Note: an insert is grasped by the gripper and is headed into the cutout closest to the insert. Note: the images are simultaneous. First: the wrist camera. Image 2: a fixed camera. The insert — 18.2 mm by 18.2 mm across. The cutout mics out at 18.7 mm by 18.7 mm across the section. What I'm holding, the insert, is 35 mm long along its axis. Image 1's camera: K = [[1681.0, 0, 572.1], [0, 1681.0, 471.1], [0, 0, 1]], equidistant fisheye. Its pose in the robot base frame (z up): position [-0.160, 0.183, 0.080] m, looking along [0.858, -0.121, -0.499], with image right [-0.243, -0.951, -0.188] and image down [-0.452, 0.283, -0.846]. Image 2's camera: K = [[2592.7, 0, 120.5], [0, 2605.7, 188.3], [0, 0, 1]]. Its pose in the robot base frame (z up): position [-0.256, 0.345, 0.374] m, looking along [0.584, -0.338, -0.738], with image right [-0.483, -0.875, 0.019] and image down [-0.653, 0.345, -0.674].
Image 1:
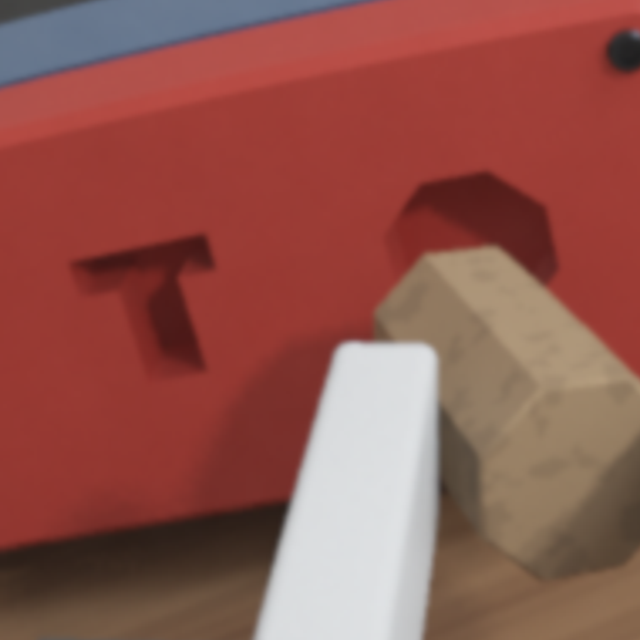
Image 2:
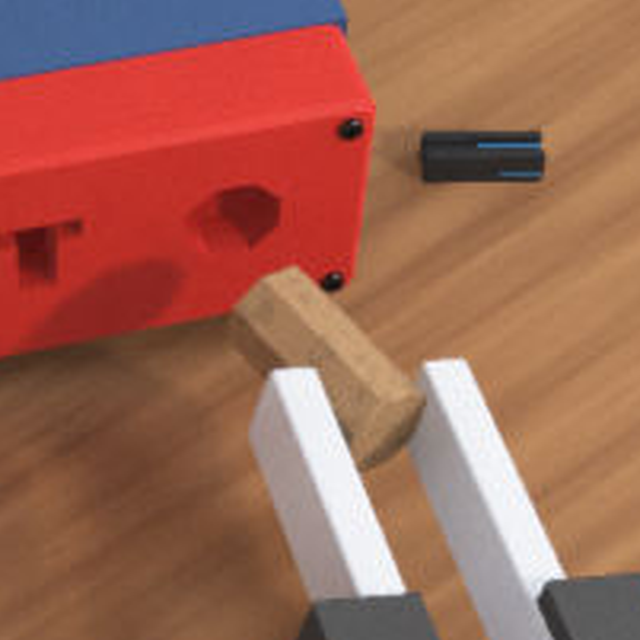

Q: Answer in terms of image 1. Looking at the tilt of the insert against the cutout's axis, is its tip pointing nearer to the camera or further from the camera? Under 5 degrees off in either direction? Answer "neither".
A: further

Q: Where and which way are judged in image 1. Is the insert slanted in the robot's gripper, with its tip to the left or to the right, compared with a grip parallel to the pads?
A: left

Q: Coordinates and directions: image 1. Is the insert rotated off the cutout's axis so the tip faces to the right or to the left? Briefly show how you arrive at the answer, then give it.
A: Tip at (461, 334)
30 mm back along its center line: (564, 457)
If it were straight, that would be at (442, 488)
The difference has a component of 117.6 px to the right
At about 11.69 px/mm, that's 117.6 / 11.69 = 10.1 mm
Its rear end leans asin(10.1 / 30) = 20° that way, so its tip points to the left
So: left
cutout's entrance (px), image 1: (471, 252)
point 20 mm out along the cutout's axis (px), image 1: (462, 329)
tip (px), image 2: (266, 306)
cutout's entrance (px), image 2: (232, 221)
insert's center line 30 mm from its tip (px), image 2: (369, 414)
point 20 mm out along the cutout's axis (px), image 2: (263, 300)
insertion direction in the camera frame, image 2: [-0.26, -0.72, 0.65]
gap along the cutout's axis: 21.5 mm
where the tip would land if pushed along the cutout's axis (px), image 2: (232, 220)
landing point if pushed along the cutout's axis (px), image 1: (471, 251)

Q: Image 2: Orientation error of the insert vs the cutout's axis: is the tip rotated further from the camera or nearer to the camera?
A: nearer

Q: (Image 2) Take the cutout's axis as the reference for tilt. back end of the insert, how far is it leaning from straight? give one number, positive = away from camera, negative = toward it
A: +6°
